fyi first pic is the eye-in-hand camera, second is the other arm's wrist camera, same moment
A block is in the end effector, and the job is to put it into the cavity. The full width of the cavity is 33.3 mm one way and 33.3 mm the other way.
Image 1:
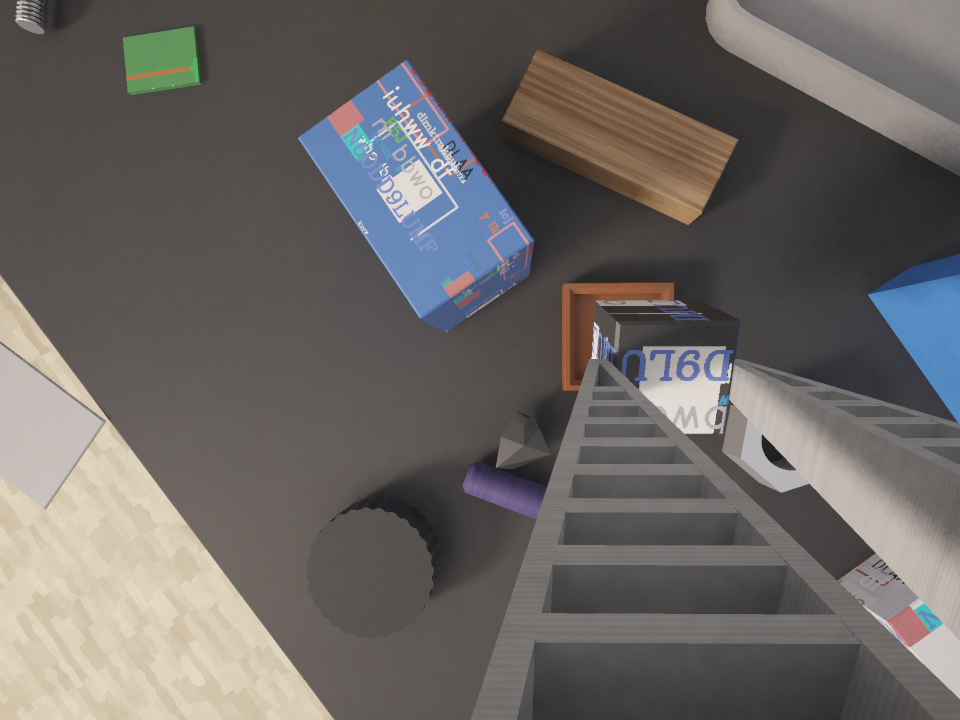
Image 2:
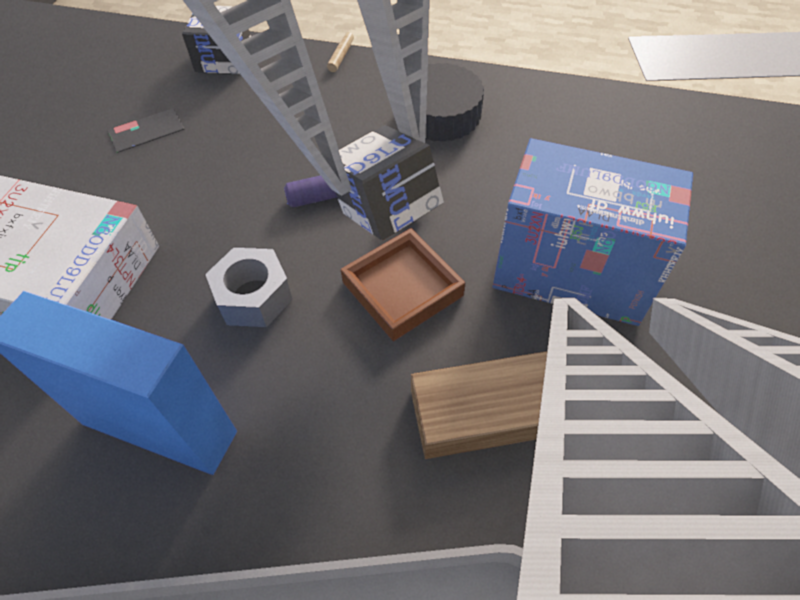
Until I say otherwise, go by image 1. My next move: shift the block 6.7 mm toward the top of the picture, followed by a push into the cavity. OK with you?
Not yet. Swing the block's tail end 3° to the left and 19° toward the top of the picture, pivoting on its leading end. Then make that move, and push it straight in.
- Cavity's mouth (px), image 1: (619, 336)
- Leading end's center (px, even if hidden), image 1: (642, 349)
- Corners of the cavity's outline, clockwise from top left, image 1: (575, 293), (664, 292), (664, 380), (575, 380)
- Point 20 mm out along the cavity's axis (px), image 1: (631, 332)
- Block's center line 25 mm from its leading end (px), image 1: (669, 376)
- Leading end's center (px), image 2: (392, 209)
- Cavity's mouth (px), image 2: (402, 275)
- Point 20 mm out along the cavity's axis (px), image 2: (401, 247)
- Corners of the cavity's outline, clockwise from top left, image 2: (352, 270), (409, 236), (453, 281), (394, 318)
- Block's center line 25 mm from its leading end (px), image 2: (376, 156)
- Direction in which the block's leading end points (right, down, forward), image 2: [0.25, 0.72, 0.65]
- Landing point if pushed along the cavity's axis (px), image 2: (395, 265)
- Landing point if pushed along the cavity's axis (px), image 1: (617, 354)
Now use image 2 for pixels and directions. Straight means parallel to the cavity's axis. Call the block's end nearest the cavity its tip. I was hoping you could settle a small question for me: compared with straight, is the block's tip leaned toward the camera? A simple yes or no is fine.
Yes
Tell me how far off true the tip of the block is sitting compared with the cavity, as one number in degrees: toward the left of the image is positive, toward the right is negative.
-13°
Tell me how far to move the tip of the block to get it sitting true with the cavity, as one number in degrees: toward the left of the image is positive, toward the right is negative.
13°
